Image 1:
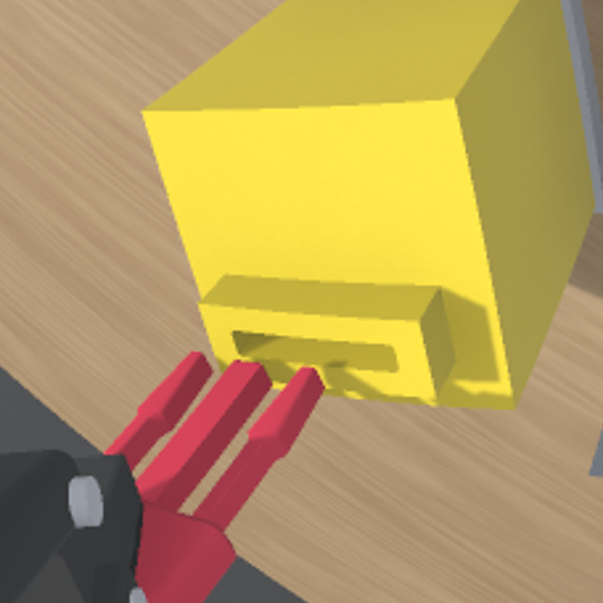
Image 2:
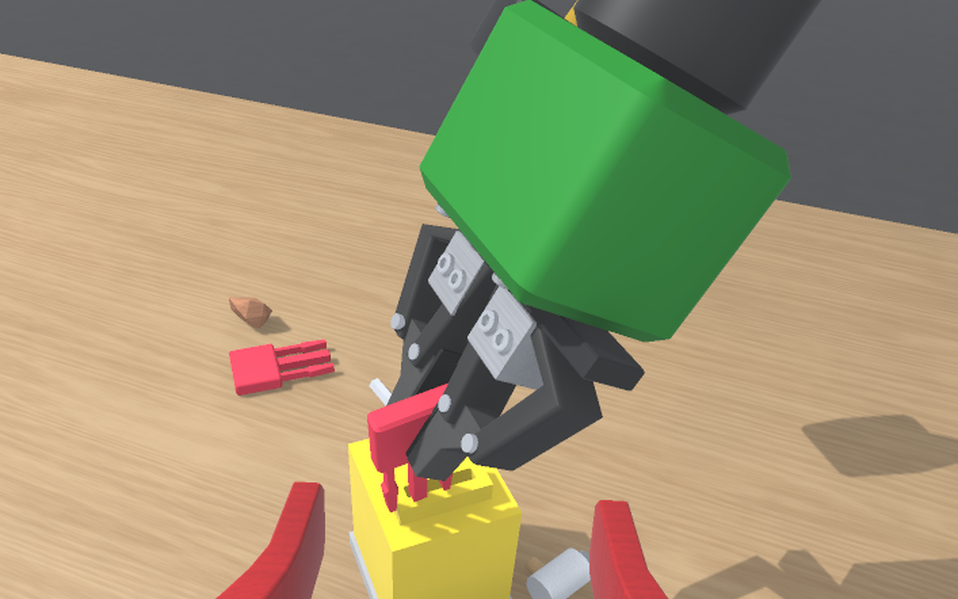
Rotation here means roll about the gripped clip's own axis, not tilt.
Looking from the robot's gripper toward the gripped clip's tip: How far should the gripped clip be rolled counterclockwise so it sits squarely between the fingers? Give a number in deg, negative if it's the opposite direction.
-3.7
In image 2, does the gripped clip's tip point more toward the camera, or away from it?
Away
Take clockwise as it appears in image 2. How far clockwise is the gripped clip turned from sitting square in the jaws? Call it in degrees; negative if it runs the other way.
-3.7
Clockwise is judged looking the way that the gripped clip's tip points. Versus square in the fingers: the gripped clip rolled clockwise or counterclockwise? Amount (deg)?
Counterclockwise, 3.7°
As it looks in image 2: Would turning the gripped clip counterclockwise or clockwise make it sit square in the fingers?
Clockwise
